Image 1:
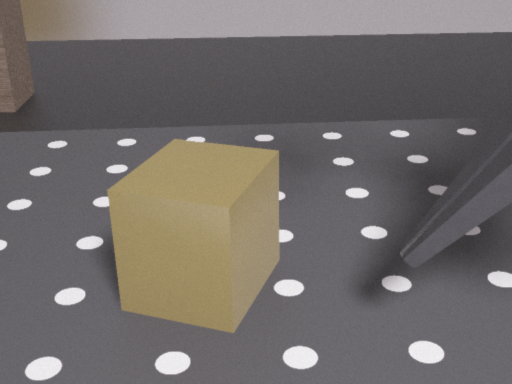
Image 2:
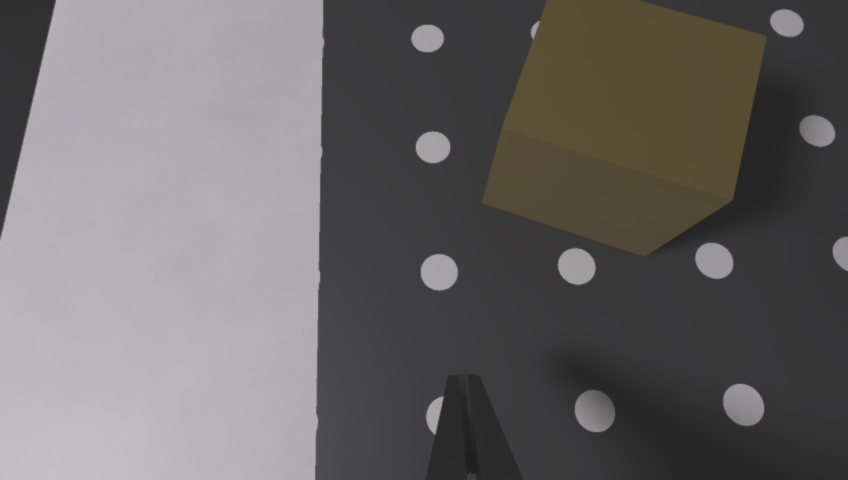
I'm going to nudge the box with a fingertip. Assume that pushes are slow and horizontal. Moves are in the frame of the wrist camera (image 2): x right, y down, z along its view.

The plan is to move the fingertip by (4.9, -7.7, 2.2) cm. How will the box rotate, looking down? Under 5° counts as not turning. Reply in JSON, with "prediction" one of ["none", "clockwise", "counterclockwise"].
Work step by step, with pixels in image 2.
The push goes from (463, 382) to (598, 148).
In image 2, it goes mostly up.
The center of mass is at (604, 131). Projected to the push's height, it's at (616, 113).
The push's line passes through the center of mass.
Pushing up, through the center of mass, slides it with almost no turn.
Answer: {"prediction": "none"}
